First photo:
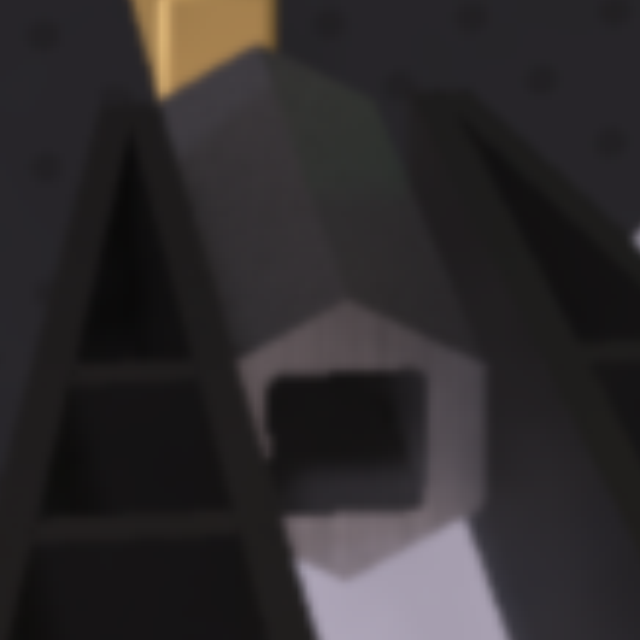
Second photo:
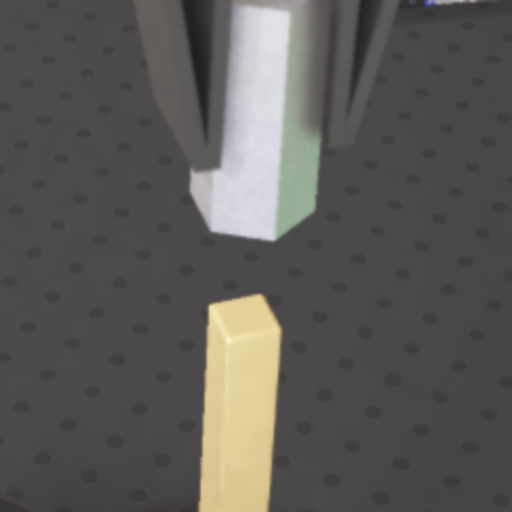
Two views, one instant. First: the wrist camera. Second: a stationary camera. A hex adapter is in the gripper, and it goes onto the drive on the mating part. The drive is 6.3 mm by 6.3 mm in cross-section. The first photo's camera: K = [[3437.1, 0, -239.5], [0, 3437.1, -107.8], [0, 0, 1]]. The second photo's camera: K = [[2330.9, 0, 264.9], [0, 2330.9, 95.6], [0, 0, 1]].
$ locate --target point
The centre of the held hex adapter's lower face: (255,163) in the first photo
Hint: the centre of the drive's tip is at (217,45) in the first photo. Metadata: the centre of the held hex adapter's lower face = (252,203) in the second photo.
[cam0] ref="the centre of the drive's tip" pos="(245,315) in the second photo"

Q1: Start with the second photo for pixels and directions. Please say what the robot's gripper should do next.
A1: It's lined up and straight, so push it straight on.
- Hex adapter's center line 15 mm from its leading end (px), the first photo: (299,297)
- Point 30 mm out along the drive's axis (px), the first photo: (296,289)
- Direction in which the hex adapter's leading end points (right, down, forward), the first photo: [0.00, -0.33, 0.94]
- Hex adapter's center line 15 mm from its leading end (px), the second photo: (259,88)
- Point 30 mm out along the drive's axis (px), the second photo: (258,95)
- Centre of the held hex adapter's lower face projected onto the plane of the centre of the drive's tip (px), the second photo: (245,315)
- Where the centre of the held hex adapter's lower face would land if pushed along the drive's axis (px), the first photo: (217,45)

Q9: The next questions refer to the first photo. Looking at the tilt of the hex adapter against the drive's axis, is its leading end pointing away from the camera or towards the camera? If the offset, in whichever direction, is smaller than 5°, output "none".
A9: none
